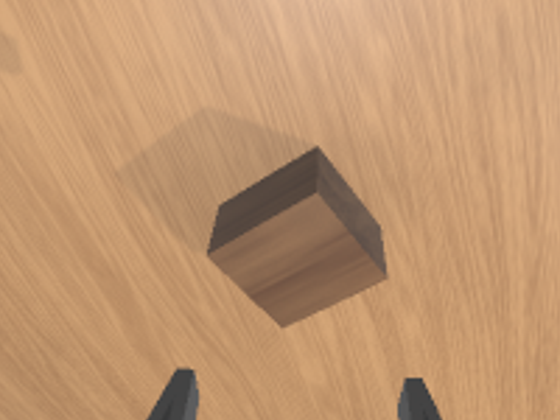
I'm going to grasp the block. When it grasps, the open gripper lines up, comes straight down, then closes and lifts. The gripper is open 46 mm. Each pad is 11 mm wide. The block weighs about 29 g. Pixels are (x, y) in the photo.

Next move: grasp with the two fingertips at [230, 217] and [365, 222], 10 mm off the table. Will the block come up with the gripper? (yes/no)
no
